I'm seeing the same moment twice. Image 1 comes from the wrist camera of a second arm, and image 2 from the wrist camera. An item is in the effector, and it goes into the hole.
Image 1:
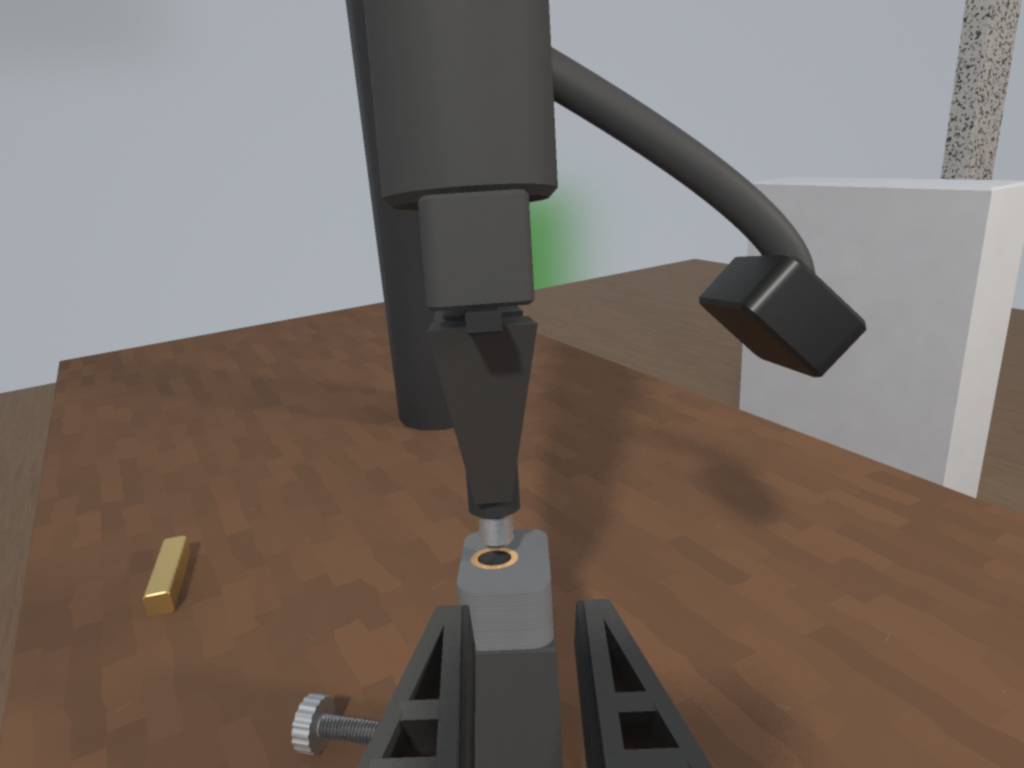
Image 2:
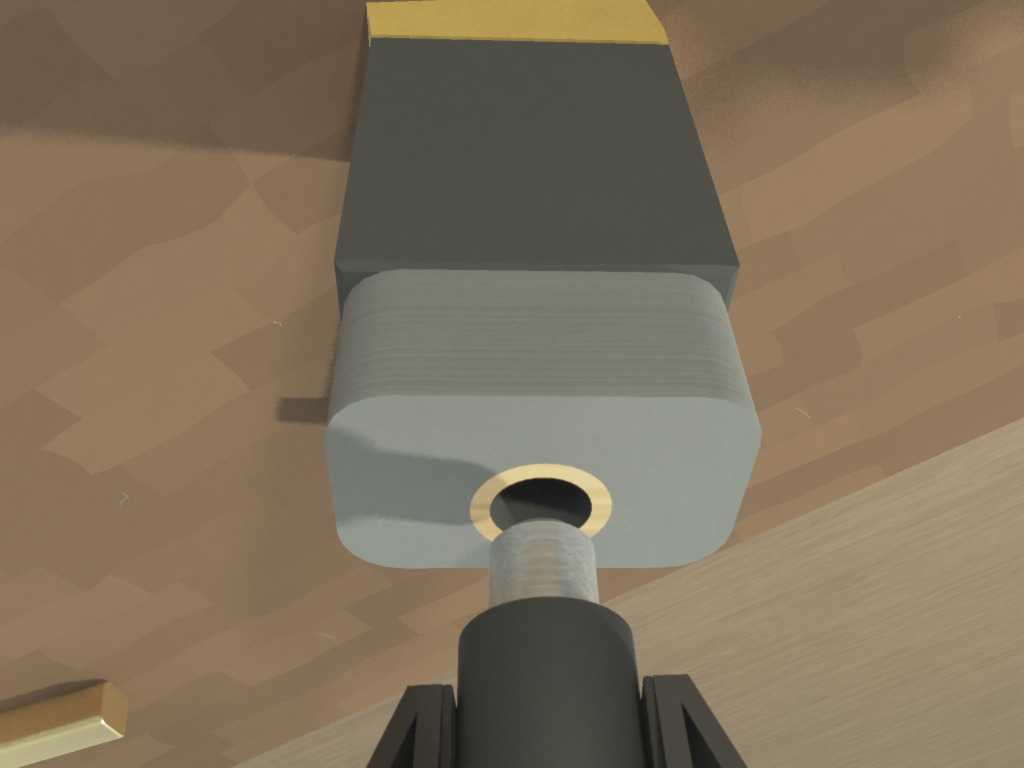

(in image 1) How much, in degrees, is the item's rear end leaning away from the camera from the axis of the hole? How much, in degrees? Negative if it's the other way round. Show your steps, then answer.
If it were straight, the item would be seen about 66° from end-on
It's seen about 66° from end-on
Its rear end leans 66 - 66 = 0°
=> 0
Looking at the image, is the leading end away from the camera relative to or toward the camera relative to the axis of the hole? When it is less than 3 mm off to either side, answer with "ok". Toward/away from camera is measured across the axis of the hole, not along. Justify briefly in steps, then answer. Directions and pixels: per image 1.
Image 1: leading end at [497, 543], hole at [494, 558]
Image 2: leading end at [540, 539], hole at [540, 509]
Let g be the gap along the axis, d the offset away from image 1's camera, and s the offset to the right in image 1
s ≈ 1.3 mm
In image 1 it looks 5.1 mm out along the axis: 0.9 g + 0.43 d = 5.1
In image 2 it looks -0.3 mm across the axis (right is positive): -1.0 d + 0.03 s = -0.3
Solving: g = 5.5 mm, d = 0.3 mm
=> ok
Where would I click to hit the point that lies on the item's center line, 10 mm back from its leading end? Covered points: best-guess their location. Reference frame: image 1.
[495, 518]
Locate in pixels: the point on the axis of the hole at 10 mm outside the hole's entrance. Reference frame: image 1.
[492, 532]
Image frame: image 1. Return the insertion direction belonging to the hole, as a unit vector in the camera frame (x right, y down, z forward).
[0.07, 0.98, 0.20]
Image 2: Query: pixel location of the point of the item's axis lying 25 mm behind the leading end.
[550, 742]
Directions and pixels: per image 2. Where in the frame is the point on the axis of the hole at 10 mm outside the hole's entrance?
[545, 577]
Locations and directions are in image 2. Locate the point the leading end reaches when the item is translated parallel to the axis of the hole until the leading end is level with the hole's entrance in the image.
[538, 503]
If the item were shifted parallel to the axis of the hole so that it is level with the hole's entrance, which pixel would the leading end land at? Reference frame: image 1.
[498, 557]
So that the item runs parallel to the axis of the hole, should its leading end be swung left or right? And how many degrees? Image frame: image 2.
left, 1 deg
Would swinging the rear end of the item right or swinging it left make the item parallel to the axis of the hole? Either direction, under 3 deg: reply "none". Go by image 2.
none
